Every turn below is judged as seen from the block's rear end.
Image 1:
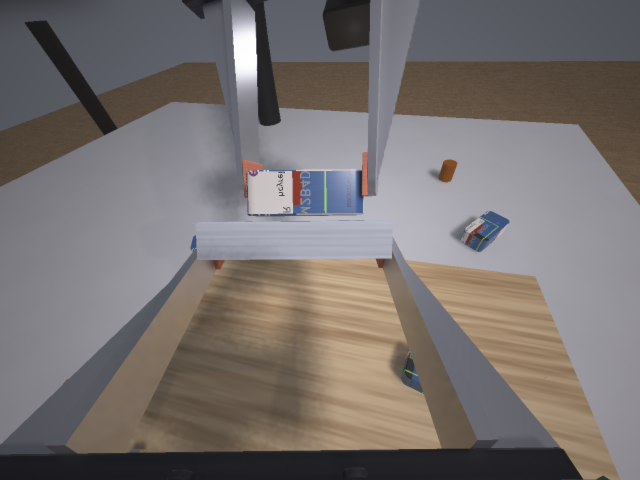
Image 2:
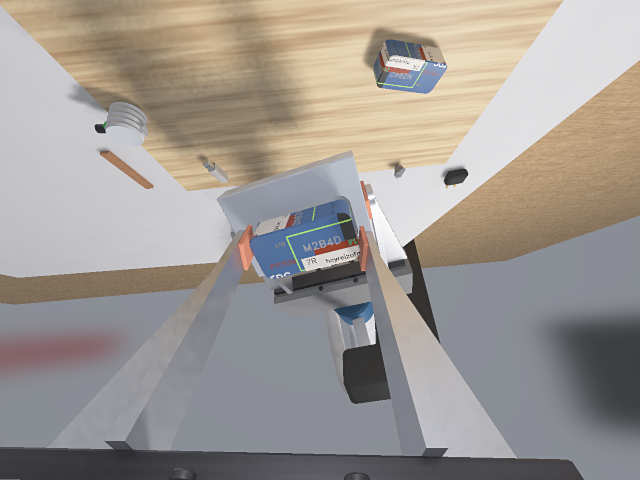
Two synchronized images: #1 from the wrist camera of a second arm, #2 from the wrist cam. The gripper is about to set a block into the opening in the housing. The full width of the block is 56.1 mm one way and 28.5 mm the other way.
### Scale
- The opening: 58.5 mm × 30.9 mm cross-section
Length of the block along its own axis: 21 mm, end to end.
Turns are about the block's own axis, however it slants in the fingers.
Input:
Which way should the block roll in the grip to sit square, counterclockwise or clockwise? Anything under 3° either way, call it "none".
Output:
clockwise

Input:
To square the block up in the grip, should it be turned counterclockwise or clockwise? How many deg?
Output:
clockwise, 18°
